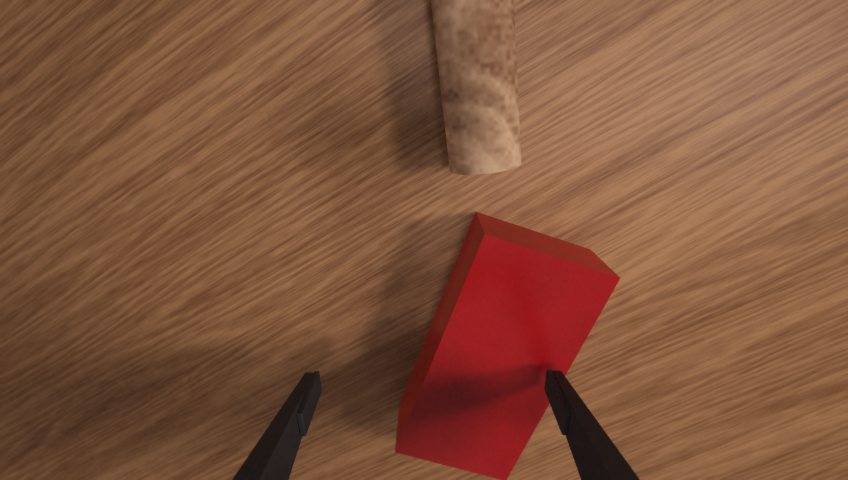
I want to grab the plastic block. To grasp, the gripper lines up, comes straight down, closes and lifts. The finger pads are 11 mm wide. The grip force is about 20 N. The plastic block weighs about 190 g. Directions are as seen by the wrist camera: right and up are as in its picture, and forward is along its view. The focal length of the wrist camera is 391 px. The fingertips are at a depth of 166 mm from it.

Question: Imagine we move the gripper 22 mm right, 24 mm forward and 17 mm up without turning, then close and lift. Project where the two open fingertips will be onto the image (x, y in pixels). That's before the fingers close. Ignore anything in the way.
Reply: (379, 327) and (575, 325)

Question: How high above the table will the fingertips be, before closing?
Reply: 7 mm

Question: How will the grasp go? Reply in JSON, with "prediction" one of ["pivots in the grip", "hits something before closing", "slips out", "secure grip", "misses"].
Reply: {"prediction": "secure grip"}
